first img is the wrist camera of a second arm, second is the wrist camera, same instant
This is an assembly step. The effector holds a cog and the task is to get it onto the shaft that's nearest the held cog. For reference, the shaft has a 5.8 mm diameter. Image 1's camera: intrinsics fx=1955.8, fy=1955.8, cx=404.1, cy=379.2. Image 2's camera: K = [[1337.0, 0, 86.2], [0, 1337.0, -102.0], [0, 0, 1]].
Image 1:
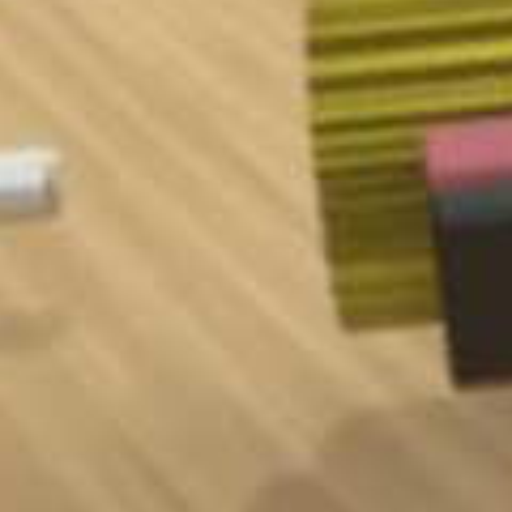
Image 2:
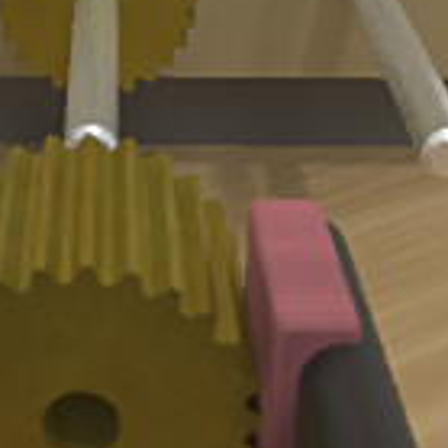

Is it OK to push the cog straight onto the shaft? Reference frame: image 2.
Yes. It's lined up and straight, so guide it straight on.
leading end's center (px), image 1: (328, 159)
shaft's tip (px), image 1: (61, 183)
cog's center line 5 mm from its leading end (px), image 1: (391, 153)
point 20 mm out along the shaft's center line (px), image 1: (308, 160)
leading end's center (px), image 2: (85, 270)
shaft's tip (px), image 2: (90, 154)
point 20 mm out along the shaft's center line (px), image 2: (86, 260)
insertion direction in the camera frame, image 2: [0.02, -0.31, 0.95]
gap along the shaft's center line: 21.6 mm
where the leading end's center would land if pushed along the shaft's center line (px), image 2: (90, 154)
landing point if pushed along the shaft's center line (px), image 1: (61, 184)
